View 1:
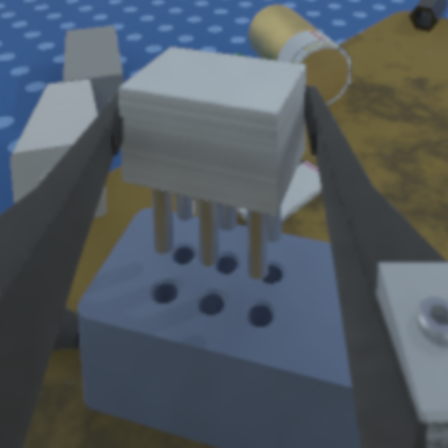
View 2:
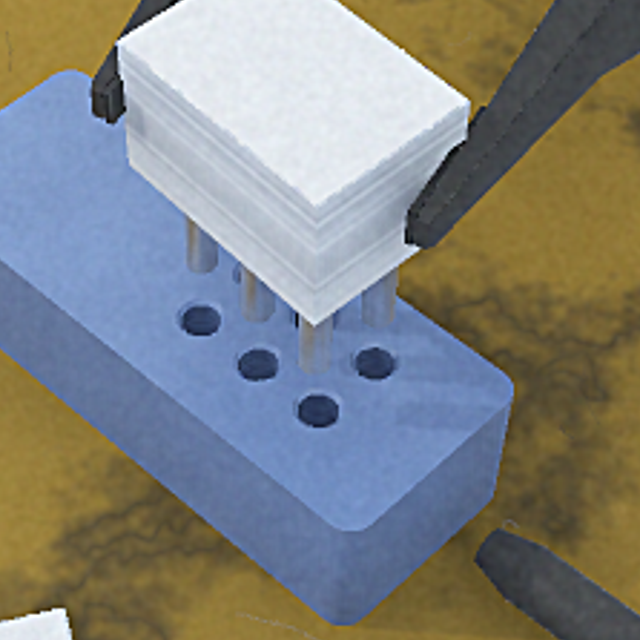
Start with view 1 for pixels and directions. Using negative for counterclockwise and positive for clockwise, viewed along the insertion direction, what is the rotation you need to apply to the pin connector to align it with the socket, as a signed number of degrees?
-4.1°
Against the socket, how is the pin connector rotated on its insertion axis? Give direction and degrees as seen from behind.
Clockwise 4.1°
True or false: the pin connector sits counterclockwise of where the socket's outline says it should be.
False.
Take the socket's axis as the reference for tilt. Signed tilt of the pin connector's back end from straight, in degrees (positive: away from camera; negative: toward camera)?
+2.3°
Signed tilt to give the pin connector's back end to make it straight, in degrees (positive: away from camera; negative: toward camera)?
-2.3°
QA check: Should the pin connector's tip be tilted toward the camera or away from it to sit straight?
The tip should be tilted 2.3° away from the camera.
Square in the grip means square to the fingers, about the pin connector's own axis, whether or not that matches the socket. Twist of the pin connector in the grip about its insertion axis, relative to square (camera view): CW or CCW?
CW
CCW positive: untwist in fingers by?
+19.1°
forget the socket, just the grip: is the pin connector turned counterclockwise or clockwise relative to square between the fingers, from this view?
clockwise
